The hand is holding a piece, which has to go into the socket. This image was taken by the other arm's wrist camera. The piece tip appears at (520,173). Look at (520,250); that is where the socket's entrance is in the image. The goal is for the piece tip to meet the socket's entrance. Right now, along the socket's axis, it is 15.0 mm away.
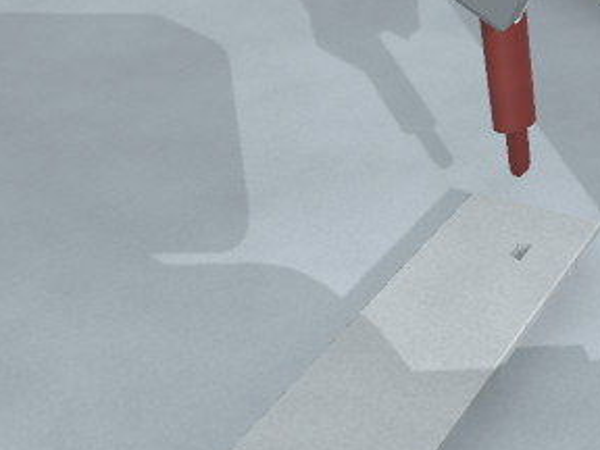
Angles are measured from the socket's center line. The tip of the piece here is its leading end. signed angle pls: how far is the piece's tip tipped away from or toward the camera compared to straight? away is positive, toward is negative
-9.7°
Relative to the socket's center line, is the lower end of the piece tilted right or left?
right
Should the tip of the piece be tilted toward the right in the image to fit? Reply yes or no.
no
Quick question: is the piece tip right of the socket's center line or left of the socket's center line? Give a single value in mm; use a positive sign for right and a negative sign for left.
+1
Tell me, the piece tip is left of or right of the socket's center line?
right
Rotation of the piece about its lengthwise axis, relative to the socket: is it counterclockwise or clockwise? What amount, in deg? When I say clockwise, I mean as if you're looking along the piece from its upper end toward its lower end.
Can't tell exactly from this view: probably between 6.0° clockwise and 26.0° counterclockwise. I'd look again from closer, or from another side.
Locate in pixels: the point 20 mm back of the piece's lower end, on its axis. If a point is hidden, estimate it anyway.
(507,52)
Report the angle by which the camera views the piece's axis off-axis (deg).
68.3°
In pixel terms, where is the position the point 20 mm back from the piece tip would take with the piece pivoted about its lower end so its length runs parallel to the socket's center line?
(514,60)
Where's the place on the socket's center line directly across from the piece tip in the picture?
(516,177)
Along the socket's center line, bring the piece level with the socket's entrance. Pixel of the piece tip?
(523,245)
